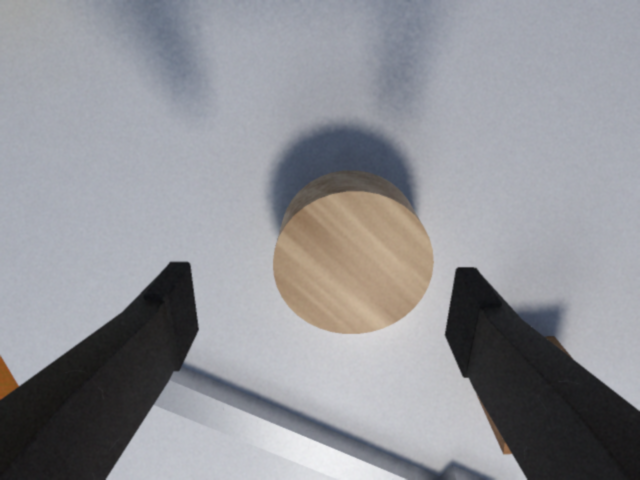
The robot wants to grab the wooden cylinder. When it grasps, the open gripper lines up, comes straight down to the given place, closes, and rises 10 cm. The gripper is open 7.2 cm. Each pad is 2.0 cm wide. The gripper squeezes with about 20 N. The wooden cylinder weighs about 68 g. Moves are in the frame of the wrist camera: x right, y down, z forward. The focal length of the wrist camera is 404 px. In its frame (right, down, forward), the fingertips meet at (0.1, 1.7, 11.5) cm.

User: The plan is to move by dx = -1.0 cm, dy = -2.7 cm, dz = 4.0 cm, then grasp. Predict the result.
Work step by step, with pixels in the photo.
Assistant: Open fingertips: (200, 212) and (388, 215)
Their height above the table: 3.5 cm
Way in: clear.
Between the pads: nothing. They close 0.2 cm short of it.
Answer: The fingers miss it, and close on air.
